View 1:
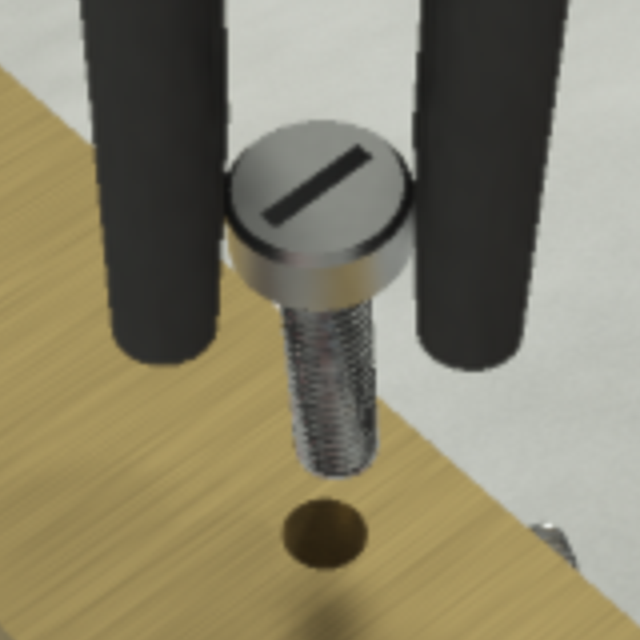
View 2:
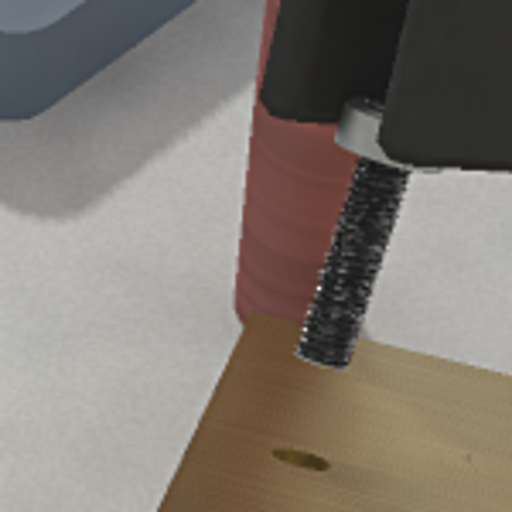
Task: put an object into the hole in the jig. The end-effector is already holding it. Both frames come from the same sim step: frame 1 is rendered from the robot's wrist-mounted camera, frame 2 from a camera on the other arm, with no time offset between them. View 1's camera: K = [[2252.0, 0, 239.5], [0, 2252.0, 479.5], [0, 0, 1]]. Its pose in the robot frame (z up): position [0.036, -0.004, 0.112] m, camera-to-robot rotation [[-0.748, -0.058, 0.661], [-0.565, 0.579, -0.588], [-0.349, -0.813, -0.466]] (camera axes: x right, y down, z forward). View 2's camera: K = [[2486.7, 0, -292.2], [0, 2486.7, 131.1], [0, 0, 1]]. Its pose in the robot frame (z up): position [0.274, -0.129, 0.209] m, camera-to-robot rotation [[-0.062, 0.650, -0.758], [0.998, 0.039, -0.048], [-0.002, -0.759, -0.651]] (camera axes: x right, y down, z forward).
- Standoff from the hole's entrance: 9.0 mm
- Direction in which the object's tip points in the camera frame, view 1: [0.08, 0.54, 0.84]
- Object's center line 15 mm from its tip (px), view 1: (324, 287)
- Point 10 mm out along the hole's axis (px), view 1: (327, 436)
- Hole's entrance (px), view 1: (324, 533)
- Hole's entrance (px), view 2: (301, 459)
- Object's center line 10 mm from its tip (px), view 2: (355, 255)
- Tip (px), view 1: (336, 447)
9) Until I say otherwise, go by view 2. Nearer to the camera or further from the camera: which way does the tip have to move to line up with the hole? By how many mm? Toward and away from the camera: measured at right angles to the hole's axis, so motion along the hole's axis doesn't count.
0.4 mm nearer
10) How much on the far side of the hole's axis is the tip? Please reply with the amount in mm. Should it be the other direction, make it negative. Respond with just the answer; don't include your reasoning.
0.4
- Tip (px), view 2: (321, 360)
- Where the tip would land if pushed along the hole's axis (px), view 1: (333, 535)
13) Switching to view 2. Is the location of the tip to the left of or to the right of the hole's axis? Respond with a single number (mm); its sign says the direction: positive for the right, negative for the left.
-0.4
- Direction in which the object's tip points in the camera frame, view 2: [-0.25, 0.94, 0.22]
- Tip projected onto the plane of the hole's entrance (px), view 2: (298, 457)
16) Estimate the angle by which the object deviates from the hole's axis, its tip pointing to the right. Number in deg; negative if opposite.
-4
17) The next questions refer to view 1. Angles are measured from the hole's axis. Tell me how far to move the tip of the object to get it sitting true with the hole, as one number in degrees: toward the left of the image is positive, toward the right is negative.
3°
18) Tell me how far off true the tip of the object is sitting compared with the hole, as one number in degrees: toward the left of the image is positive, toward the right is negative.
-3°
